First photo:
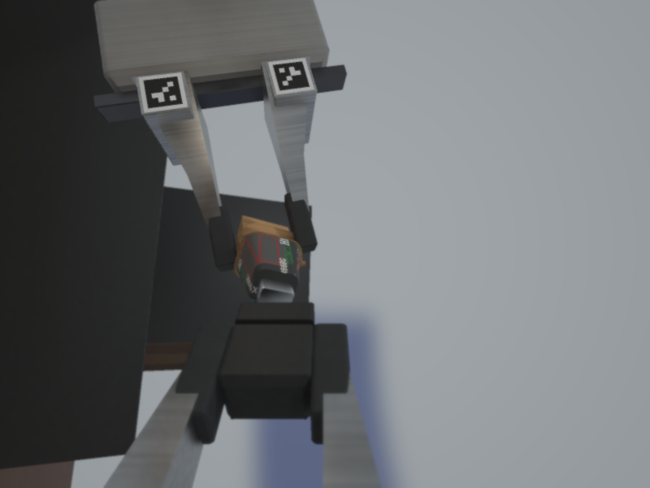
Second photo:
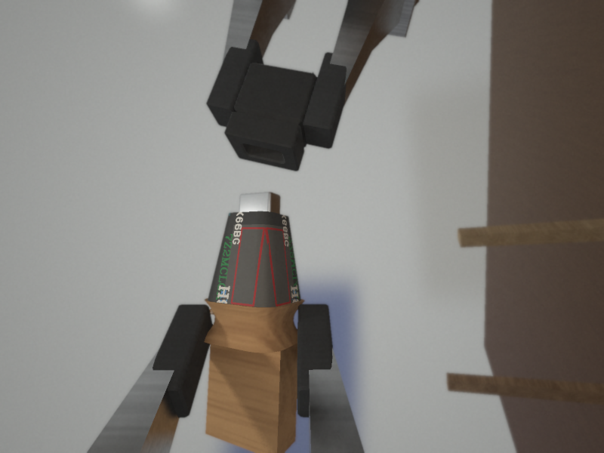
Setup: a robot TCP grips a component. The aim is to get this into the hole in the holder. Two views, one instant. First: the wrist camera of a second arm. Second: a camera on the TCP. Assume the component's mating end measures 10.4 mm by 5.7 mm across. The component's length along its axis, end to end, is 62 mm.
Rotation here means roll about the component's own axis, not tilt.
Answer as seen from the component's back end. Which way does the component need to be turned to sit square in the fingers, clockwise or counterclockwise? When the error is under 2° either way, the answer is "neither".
clockwise
